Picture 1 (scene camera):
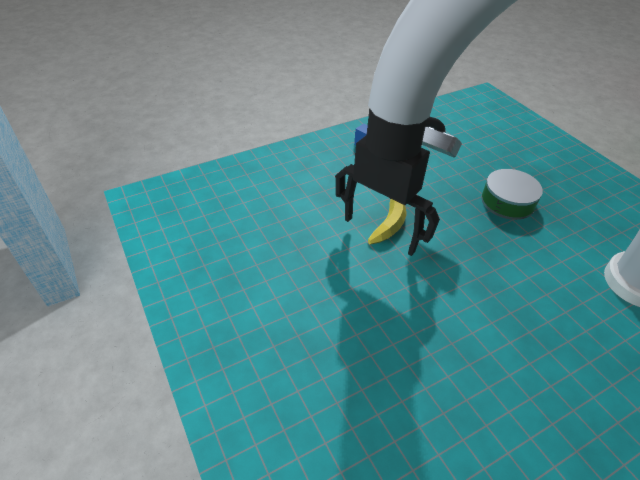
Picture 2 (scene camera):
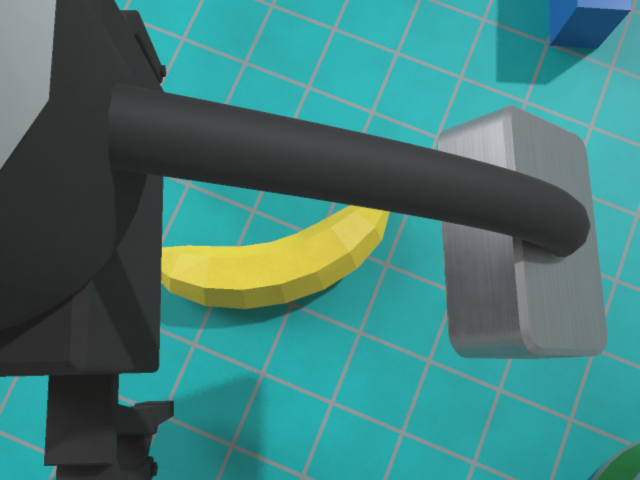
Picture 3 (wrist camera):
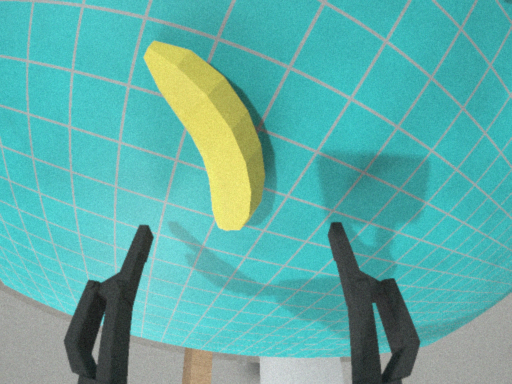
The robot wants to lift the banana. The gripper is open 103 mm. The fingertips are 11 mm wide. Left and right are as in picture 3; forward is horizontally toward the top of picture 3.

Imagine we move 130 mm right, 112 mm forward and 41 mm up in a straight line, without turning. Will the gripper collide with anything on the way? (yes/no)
no
